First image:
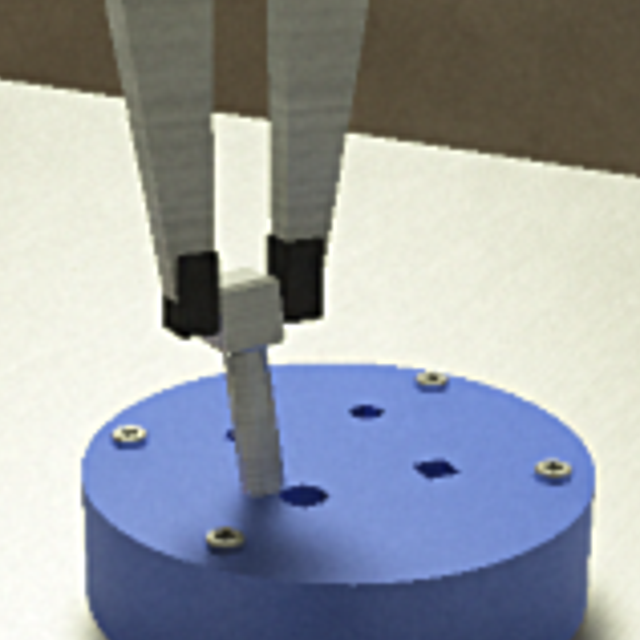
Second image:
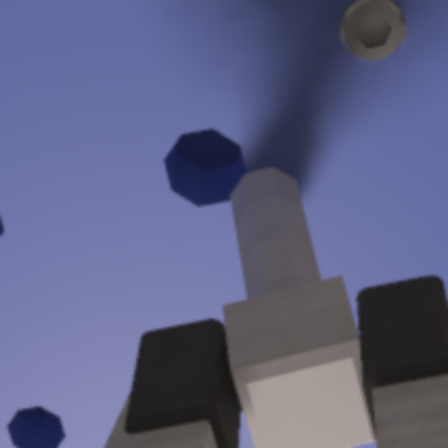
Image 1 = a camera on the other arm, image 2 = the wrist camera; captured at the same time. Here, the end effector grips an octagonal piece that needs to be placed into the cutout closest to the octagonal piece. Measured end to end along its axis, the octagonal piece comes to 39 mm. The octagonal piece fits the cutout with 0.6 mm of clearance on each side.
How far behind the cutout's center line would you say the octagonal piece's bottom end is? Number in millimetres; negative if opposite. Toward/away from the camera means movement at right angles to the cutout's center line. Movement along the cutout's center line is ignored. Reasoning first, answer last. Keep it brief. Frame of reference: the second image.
The second image: leading end at [266, 199], cutout at [205, 168]
The first image: leading end at [263, 487], cutout at [303, 496]
Let g be the gap along the axis, d the offset away from the second image's camera, and s the offset to the right in the second image
s ≈ 6.8 mm
In the second image it looks 2.5 mm out along the axis: 0.34 g + 0.94 d - 0.06 s = 2.5
In the first image it looks 1.4 mm out along the axis: 0.9 g + 0.44 d - 0.08 s = 1.4
Solving: g = 0.8 mm, d = 2.8 mm
So: 2.8

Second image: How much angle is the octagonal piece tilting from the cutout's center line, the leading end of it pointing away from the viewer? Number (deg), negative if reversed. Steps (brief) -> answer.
If it were straight, the octagonal piece would be seen about 21° from end-on
It's seen about 28° from end-on
Its back end leans 28 - 21 = 7° away from the viewer, so its leading end points toward the viewer
So: -7

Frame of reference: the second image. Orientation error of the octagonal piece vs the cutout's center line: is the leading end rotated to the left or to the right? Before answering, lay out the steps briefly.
Leading end at [266, 199]
30 mm back along its center line: [298, 354]
If it were straight, that would be at [264, 320]
The difference has a component of 36.8 px to the right
At about 11.11 px/mm, that's 36.8 / 11.11 = 3.3 mm
Its back end leans asin(3.3 / 30) = 6° that way, so its leading end points to the left
So: Left

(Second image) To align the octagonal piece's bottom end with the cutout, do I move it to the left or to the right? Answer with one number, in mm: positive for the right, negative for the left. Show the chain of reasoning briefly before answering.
Leading end at [266, 199], cutout at [205, 168]
Gap along the axis ≈ 0.8 mm
Pushed straight in, it lands at [266, 197]
Its miss has a component of 62.6 px to the right
Scale that way ≈ 9.27 px/mm
Offset = 62.6 / 9.27 = 6.8 mm
So: -6.8
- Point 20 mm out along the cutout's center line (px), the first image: [304, 391]
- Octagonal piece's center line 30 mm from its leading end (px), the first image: [241, 326]
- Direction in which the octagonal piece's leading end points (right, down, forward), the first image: [0.13, 0.95, 0.30]
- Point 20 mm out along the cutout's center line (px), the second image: [196, 239]
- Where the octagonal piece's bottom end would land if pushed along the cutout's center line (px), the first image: [263, 491]
